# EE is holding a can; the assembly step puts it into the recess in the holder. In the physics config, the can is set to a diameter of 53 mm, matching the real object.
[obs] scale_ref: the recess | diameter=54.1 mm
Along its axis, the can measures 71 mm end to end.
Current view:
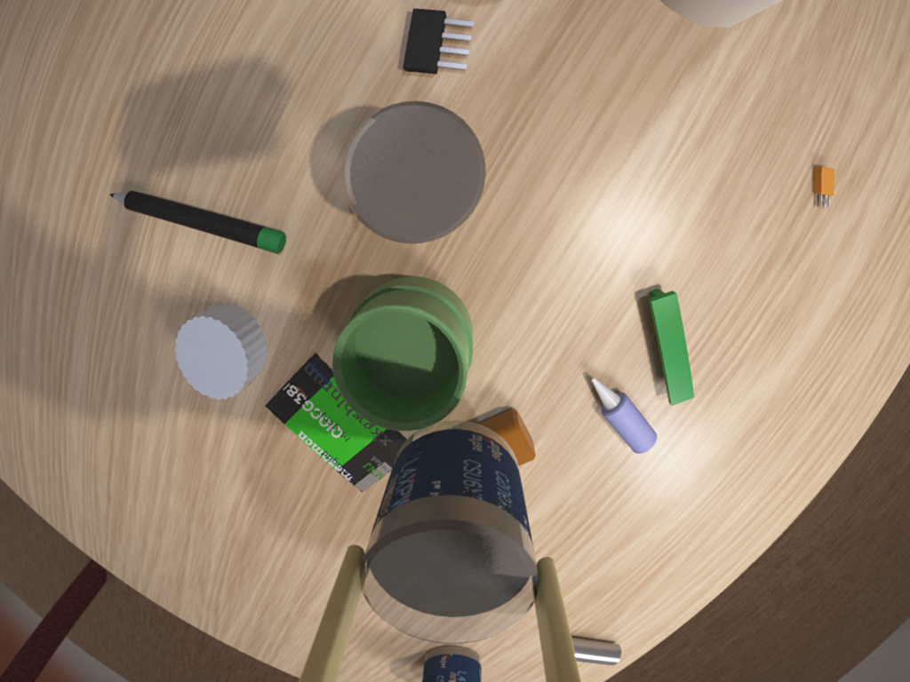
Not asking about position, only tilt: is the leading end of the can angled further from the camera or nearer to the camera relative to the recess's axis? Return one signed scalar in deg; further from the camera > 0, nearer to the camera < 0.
6
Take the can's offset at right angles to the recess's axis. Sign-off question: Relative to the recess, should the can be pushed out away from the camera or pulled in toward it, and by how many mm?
In toward the camera, 29.3 mm
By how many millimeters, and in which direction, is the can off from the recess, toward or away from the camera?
29.3 mm away from the camera
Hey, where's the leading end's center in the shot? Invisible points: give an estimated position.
[456, 475]
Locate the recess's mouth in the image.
[398, 372]
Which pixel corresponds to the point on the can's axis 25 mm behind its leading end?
[453, 508]
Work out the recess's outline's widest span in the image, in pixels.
121
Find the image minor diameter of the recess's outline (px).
109
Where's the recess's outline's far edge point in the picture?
[389, 423]
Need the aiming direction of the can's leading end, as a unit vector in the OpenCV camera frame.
[0.02, -0.23, 0.97]
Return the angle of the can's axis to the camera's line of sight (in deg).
31
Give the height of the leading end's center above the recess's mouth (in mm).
26.0
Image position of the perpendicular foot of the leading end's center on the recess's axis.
[387, 398]
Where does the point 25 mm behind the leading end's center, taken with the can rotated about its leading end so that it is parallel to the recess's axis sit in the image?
[452, 513]
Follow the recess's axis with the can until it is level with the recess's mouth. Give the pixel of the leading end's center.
[458, 442]
